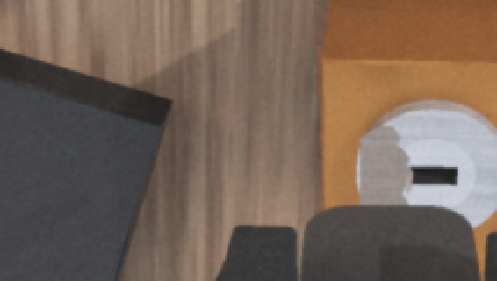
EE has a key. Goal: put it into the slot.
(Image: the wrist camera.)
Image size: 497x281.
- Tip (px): (385, 134)
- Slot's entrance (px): (432, 175)
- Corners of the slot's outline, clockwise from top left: (407, 165), (458, 166), (457, 185), (407, 184)
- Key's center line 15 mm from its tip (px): (387, 200)
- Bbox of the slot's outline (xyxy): [407, 165, 458, 185]
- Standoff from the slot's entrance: 7 mm
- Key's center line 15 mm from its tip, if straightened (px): (382, 200)
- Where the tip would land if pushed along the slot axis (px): (386, 110)
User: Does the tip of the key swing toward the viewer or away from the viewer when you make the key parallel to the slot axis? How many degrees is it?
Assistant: 0°
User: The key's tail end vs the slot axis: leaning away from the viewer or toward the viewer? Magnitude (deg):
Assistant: 0°
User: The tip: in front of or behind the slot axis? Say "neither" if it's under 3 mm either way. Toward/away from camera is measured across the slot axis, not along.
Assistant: In front
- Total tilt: 2°
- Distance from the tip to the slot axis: 13 mm
